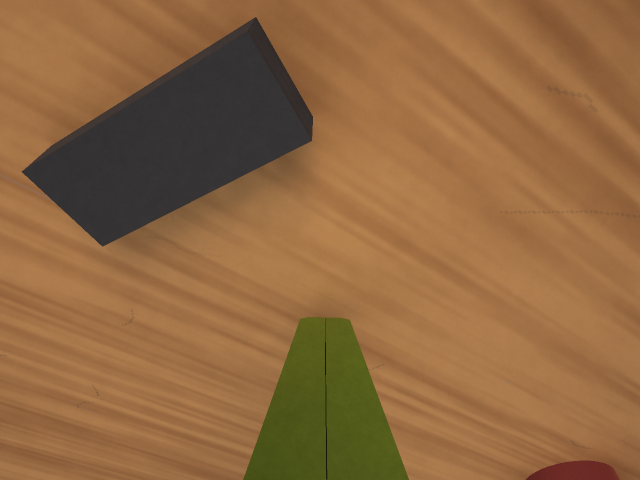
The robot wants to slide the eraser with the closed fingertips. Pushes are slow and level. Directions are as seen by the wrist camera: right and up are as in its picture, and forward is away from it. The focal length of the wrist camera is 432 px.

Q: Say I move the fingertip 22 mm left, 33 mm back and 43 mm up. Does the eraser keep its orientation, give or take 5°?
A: No.

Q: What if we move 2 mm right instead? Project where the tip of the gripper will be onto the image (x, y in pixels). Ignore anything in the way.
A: (330, 328)
